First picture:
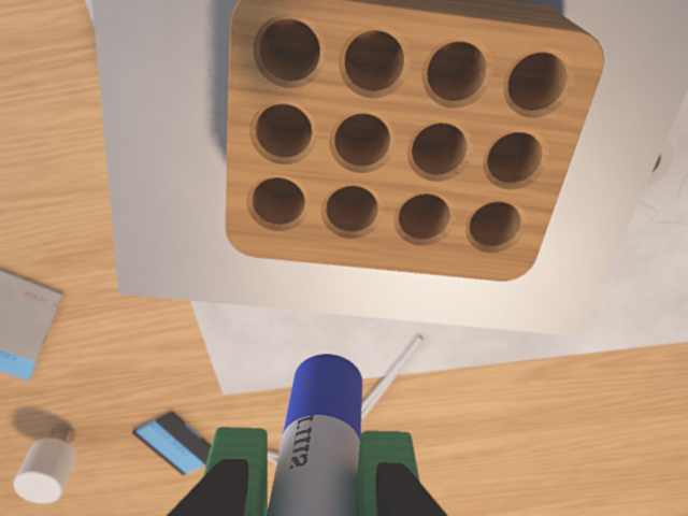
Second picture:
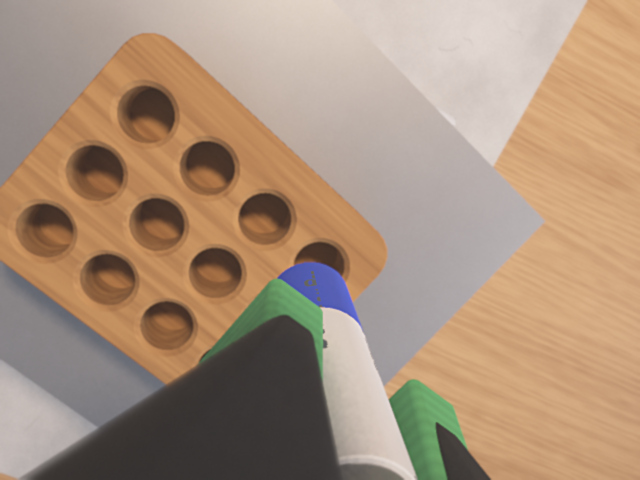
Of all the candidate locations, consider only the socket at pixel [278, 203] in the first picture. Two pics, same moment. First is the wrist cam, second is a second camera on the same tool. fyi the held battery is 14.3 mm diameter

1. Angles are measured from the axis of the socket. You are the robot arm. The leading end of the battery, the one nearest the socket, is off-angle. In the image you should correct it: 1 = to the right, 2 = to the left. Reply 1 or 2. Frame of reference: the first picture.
2
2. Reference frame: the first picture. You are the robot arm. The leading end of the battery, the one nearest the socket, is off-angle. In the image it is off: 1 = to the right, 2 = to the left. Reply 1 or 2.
1
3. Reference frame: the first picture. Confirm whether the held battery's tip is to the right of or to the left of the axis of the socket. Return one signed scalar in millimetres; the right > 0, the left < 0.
+15.8
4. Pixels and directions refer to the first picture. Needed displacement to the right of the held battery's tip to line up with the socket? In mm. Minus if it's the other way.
-15.8
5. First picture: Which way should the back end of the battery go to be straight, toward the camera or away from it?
Away from the camera, by 5.0°.
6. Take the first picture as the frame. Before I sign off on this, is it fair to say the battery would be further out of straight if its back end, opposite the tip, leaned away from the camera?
No
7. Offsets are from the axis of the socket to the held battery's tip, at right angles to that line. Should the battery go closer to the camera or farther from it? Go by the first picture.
Closer
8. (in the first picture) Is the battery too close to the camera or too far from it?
Too far
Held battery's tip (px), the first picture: x=328, y=380
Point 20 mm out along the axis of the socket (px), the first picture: x=272, y=239
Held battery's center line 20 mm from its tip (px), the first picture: x=319, y=452
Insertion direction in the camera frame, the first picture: [-0.02, -0.54, 0.84]
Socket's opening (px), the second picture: x=319, y=268
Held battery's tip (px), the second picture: x=308, y=298
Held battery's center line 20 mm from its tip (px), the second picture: x=320, y=356
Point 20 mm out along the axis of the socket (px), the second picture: x=327, y=288
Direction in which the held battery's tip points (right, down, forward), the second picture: [-0.11, -0.33, 0.94]
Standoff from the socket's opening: 67.8 mm
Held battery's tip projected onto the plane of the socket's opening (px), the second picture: x=288, y=225
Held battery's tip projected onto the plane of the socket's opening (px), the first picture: x=330, y=219
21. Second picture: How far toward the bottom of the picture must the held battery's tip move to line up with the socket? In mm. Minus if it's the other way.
+13.4
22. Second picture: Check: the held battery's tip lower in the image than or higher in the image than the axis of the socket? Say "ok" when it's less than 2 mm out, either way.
Higher
